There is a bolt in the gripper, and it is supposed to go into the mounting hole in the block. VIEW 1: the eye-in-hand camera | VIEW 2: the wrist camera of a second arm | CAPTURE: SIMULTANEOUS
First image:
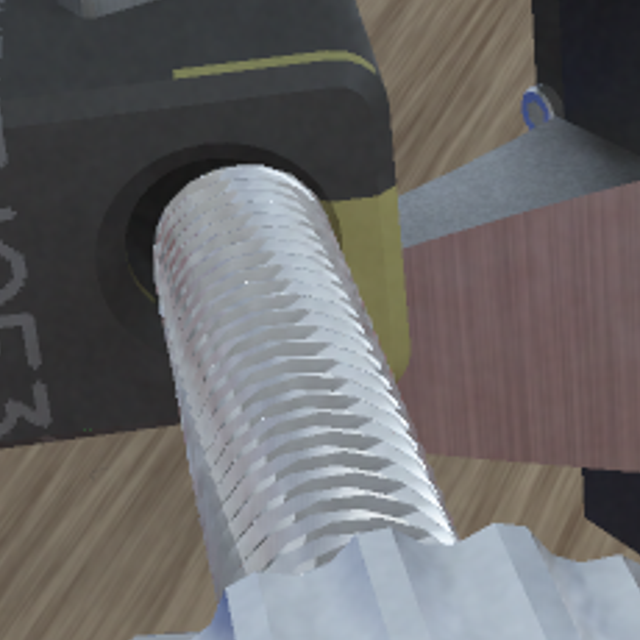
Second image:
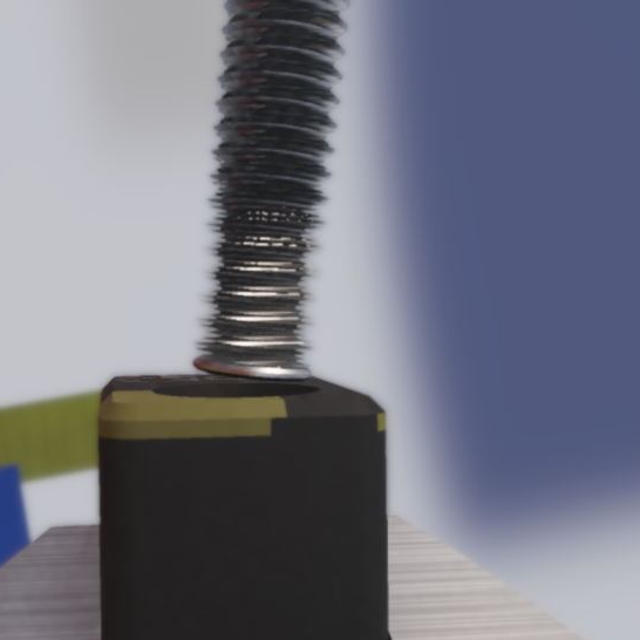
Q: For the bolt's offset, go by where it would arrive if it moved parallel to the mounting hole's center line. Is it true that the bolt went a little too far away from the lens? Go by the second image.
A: No

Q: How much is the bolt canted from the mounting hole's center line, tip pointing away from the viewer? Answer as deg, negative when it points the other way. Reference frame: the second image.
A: 2

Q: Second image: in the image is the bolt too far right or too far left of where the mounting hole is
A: too far right

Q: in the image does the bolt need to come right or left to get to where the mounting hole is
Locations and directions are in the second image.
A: left

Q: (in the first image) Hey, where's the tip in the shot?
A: [240, 246]

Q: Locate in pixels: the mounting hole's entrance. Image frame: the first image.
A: [219, 256]

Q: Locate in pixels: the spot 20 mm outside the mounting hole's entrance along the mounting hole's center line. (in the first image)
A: [242, 409]

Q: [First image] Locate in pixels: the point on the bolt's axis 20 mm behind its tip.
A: [276, 365]

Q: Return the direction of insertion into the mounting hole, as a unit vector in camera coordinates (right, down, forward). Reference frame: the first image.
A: [-0.12, -0.43, 0.89]

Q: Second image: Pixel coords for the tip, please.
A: [251, 373]

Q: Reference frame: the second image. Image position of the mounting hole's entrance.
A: [235, 389]

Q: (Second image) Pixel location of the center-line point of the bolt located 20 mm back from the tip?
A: [271, 163]

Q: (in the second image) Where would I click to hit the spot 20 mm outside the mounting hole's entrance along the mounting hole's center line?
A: [232, 182]

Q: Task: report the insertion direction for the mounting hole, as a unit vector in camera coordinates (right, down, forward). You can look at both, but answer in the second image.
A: [0.02, 1.00, 0.03]

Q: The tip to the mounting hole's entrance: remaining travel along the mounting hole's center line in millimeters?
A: 1.6 mm

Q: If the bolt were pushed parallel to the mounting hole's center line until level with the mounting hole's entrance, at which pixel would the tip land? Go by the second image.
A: [251, 390]

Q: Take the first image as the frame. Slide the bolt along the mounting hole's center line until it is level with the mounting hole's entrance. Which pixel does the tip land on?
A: [239, 235]
